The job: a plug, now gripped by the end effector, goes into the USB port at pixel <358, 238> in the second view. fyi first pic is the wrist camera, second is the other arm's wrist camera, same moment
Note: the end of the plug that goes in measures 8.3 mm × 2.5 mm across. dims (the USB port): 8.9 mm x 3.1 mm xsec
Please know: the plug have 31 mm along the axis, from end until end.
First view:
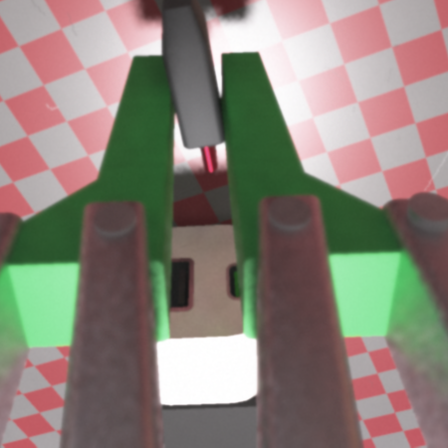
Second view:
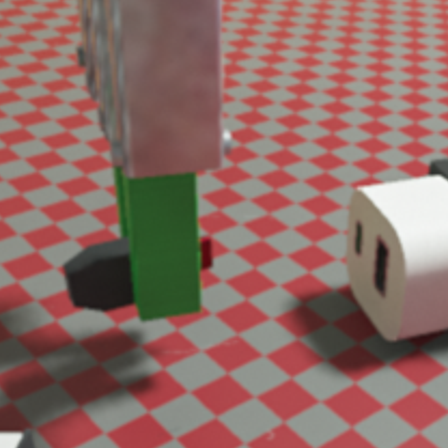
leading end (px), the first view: (210, 158)
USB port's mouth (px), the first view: (236, 281)
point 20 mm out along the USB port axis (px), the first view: (231, 211)
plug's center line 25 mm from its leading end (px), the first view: (184, 34)
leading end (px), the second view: (210, 251)
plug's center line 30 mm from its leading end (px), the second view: (74, 284)
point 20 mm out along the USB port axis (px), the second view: (281, 252)
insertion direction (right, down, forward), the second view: [0.91, -0.19, 0.38]
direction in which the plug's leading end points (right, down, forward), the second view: [0.86, -0.26, 0.44]
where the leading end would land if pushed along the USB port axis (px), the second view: (365, 224)
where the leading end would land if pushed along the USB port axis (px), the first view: (223, 302)
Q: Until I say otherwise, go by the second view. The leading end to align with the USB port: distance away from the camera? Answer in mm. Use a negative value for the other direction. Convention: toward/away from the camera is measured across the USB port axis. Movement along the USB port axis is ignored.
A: 5.7
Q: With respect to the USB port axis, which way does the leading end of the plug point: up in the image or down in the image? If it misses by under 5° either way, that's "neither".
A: neither
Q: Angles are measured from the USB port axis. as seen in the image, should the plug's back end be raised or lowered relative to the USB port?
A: it should be raised.
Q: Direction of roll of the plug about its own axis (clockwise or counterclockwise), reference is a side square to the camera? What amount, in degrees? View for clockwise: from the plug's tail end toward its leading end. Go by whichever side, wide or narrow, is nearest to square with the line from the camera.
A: clockwise, 33°
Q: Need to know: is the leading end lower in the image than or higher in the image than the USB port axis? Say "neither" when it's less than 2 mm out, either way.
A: higher
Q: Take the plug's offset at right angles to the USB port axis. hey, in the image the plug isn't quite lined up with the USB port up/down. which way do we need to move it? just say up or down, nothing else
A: down
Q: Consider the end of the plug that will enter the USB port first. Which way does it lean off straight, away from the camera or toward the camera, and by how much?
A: Away from the camera, 4°
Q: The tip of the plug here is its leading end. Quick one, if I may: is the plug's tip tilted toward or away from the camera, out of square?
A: Away
